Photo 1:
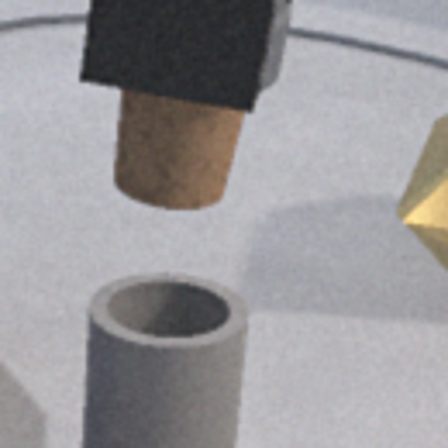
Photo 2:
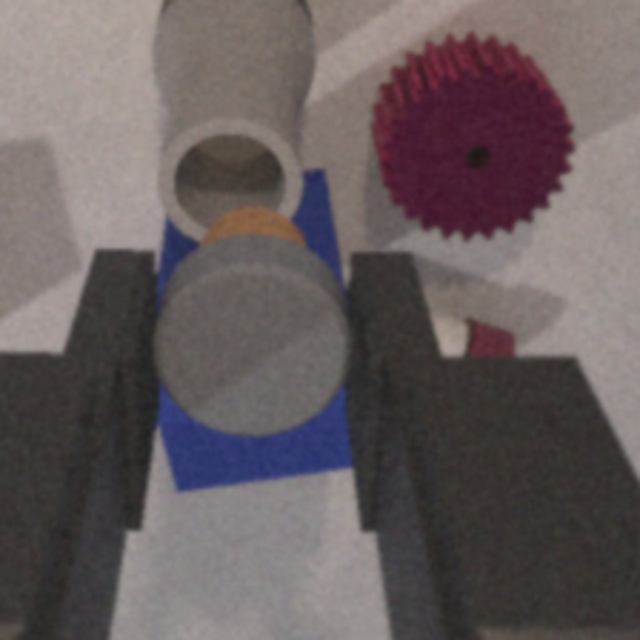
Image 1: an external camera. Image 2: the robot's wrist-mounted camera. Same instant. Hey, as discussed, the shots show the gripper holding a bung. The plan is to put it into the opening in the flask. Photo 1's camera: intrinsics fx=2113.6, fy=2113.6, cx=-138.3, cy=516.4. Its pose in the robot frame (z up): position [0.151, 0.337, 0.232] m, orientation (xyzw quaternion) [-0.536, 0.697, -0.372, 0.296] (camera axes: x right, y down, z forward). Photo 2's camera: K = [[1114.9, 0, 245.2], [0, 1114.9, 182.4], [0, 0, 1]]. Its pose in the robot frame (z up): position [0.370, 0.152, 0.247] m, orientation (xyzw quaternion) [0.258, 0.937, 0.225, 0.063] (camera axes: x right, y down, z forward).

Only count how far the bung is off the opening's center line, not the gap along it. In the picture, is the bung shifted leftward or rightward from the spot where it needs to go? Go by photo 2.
It's shifted rightward.

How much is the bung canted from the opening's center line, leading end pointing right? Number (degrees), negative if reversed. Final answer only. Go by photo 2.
0

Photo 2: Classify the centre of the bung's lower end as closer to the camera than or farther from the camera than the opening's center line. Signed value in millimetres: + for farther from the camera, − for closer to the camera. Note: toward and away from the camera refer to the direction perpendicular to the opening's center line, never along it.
0.8

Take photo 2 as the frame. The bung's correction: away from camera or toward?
Toward the camera.

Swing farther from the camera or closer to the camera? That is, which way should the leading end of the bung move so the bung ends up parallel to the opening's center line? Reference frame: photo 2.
closer

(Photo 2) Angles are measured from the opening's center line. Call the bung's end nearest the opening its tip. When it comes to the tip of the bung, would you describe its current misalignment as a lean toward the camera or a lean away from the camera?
Away
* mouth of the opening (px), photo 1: (168, 308)
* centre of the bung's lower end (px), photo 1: (168, 185)
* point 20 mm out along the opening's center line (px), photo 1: (177, 187)
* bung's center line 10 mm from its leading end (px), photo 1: (179, 121)
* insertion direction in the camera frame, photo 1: [0.01, 0.84, 0.55]
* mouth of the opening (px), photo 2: (229, 184)
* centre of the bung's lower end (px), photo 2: (253, 256)
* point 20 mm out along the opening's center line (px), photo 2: (227, 245)
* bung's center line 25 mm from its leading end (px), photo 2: (252, 340)
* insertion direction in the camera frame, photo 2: [0.00, -0.45, 0.89]
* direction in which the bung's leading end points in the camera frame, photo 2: [0.01, -0.37, 0.93]
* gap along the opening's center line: 21.8 mm
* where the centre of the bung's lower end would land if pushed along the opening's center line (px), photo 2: (252, 189)
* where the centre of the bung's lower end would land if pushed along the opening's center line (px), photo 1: (158, 319)

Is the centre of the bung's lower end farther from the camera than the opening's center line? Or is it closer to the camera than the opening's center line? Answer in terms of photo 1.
closer
